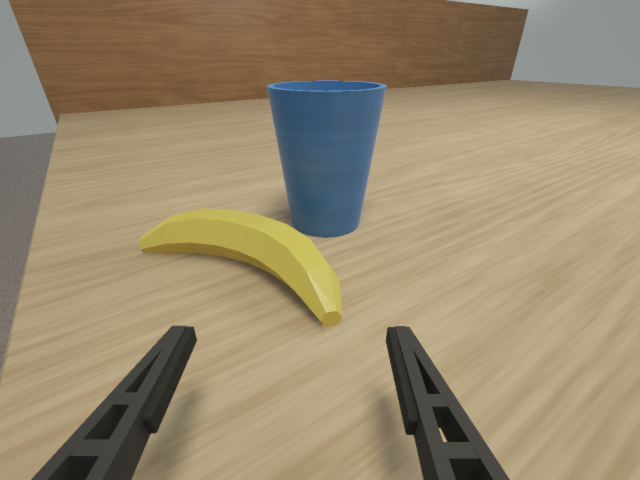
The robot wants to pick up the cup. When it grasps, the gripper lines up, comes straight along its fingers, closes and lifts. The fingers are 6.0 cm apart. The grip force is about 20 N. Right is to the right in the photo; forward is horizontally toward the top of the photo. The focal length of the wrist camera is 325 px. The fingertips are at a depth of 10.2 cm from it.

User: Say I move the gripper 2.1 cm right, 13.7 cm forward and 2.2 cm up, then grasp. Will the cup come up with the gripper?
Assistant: No.

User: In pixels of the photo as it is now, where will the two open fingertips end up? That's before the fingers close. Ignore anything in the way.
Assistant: (292, 149) and (385, 149)

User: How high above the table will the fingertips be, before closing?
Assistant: 5.5 cm

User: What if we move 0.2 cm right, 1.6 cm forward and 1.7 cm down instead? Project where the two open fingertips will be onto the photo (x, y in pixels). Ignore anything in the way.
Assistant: (224, 333) and (380, 334)

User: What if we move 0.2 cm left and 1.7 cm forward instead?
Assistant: (205, 298) and (372, 298)

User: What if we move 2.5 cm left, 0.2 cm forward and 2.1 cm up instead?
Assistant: (97, 274) and (304, 275)

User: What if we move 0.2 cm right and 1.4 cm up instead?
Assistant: (193, 297) and (397, 297)

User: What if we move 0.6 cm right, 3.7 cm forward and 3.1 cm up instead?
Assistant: (229, 195) and (394, 195)
